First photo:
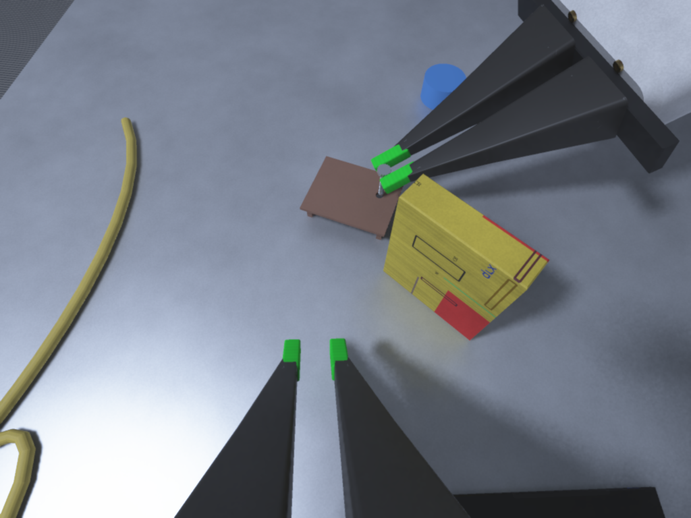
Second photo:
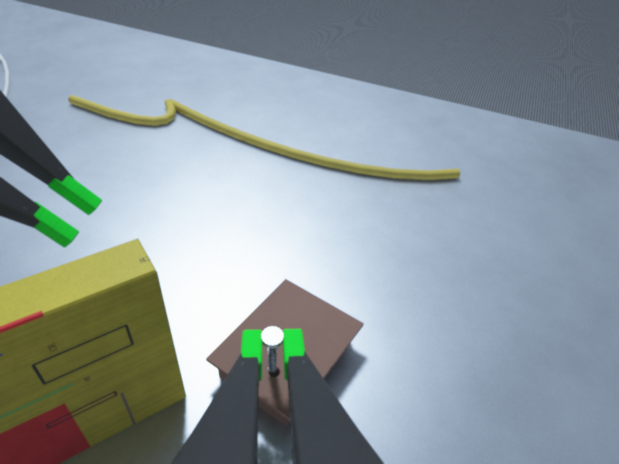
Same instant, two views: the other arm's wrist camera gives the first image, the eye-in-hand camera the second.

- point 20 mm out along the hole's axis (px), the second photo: (274, 340)
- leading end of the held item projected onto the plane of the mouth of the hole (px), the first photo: (380, 196)
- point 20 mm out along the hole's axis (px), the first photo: (382, 172)

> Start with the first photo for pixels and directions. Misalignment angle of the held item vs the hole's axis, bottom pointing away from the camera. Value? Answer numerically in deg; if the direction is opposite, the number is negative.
0
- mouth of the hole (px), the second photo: (274, 372)

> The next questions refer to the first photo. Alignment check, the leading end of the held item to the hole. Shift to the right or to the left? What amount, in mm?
left, 1 mm
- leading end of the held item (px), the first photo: (380, 193)
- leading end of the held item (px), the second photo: (272, 368)
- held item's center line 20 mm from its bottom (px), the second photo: (272, 336)
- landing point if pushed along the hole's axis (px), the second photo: (272, 372)
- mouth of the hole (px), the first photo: (379, 195)
